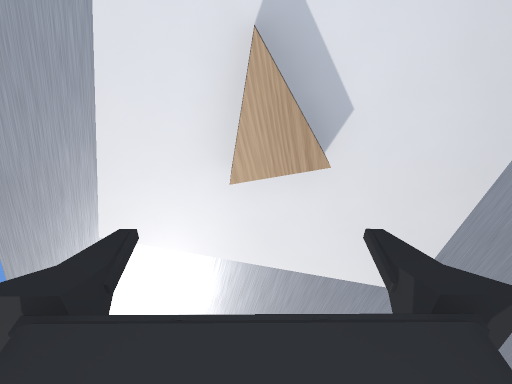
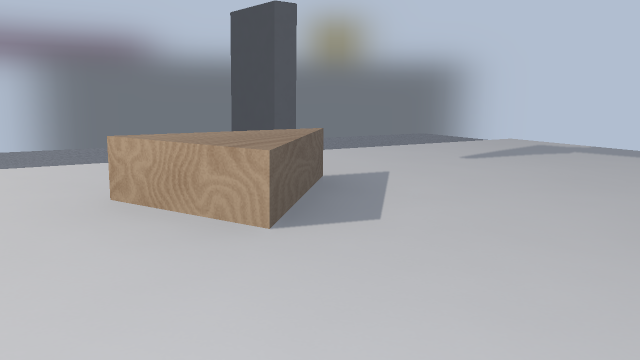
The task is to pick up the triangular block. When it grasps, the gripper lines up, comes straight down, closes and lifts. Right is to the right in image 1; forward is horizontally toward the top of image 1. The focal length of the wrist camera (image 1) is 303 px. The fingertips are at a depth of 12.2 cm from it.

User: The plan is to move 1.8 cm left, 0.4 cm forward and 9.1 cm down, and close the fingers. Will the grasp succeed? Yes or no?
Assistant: No
